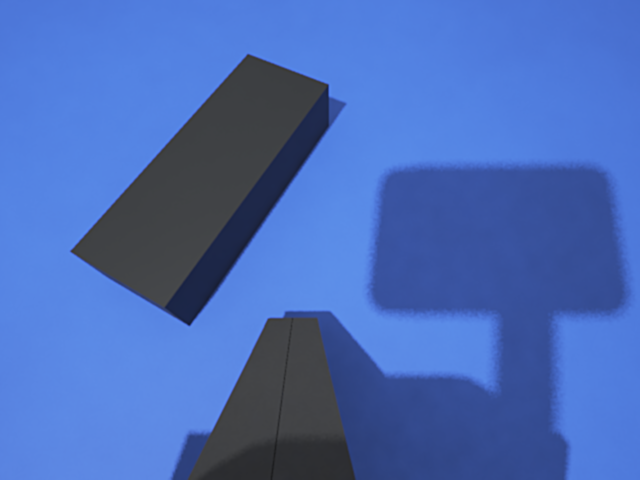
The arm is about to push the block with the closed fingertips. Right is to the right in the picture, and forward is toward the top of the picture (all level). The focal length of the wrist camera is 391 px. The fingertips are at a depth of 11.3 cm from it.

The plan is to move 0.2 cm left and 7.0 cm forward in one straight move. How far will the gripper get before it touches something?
About 4.6 cm

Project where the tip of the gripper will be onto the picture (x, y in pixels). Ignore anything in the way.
(294, 136)

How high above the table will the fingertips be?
0.7 cm

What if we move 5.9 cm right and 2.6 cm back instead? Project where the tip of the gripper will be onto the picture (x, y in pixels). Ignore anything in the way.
(516, 421)
